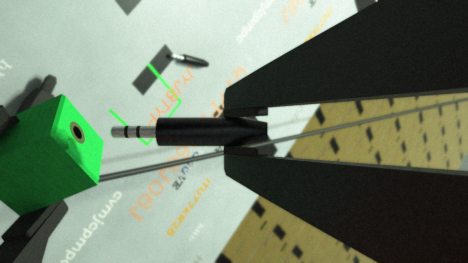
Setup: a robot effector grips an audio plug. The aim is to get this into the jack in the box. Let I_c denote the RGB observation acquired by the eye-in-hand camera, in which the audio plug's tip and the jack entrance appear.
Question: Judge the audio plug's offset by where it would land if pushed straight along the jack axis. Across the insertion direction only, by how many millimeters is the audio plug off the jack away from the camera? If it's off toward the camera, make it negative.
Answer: -3.4 mm

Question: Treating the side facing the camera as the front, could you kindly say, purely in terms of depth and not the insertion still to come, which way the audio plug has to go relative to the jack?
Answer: Toward the back

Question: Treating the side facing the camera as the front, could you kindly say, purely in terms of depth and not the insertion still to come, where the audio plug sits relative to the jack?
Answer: In front of it

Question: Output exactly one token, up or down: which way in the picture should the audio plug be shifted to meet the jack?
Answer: up

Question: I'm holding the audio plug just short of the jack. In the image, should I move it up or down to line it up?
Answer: up

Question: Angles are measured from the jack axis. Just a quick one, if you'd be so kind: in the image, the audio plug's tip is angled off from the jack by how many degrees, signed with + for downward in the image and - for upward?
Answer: -22°
